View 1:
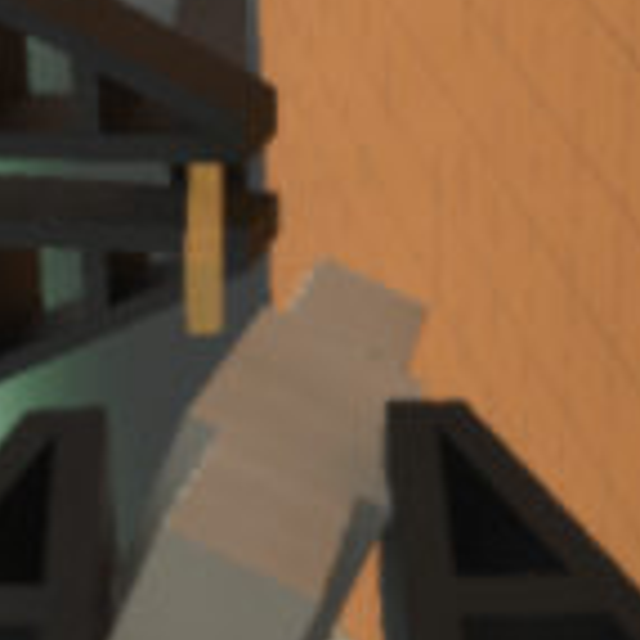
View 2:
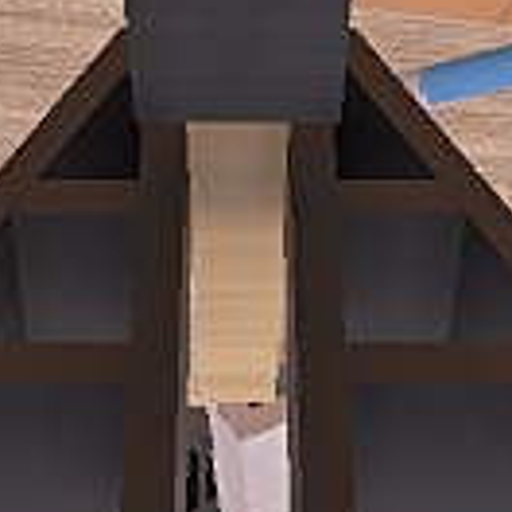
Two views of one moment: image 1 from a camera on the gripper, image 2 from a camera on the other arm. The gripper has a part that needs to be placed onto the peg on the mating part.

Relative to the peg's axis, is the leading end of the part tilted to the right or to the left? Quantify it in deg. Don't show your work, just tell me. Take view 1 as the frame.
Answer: Right, 10°
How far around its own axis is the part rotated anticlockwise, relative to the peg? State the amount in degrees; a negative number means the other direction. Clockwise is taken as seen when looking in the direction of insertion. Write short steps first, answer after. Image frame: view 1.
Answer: Across its leading end, its midline runs from (285, 328) to (394, 380)
Matched to the peg, that would run from (280, 352) to (400, 356)
So it's rolled about 25° clockwise
Final answer: -25
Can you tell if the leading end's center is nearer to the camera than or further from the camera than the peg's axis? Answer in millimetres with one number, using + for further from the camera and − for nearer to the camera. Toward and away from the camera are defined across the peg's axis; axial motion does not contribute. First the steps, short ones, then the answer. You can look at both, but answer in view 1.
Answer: View 1: leading end at (340, 354), peg at (202, 297)
View 2: leading end at (274, 382), peg at (237, 386)
Let g be the gap along the axis, d the offset away from view 1's camera, and s the offset to the right in view 1
s ≈ 10.3 mm
In view 1 it looks 3.6 mm out along the axis: 0.31 g + 0.95 d - 0.09 s = 3.6
In view 2 it looks -0.3 mm out along the axis: 0.38 g - 0.03 d - 0.93 s = -0.3
Solving: g = 24.2 mm, d = -3.1 mm
Final answer: -3.1
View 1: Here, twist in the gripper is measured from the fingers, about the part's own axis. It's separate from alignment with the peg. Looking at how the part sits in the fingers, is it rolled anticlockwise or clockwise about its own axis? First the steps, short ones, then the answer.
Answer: Across its leading end, its midline runs from (285, 328) to (394, 380)
Square in the fingers, that would run from (280, 352) to (400, 355)
So it's rolled about 25° clockwise
Final answer: Clockwise
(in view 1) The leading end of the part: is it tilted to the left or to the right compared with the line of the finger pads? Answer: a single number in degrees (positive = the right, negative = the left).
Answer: 10
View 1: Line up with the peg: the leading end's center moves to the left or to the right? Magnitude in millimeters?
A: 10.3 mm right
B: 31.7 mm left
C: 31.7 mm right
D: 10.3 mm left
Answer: D
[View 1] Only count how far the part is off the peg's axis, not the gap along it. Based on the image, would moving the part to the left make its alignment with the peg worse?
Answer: No
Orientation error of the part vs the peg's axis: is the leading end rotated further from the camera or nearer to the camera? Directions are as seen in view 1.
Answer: Further
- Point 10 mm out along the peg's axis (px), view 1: (201, 338)
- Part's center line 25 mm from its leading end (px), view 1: (289, 462)
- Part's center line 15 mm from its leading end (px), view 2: (284, 462)
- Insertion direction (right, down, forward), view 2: [0.00, -0.46, -0.89]
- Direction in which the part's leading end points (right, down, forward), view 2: [-0.08, -0.61, -0.79]
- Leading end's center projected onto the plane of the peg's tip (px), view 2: (279, 271)
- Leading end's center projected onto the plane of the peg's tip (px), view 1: (326, 252)
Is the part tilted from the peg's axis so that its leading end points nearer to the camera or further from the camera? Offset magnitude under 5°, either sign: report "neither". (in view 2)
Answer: Further
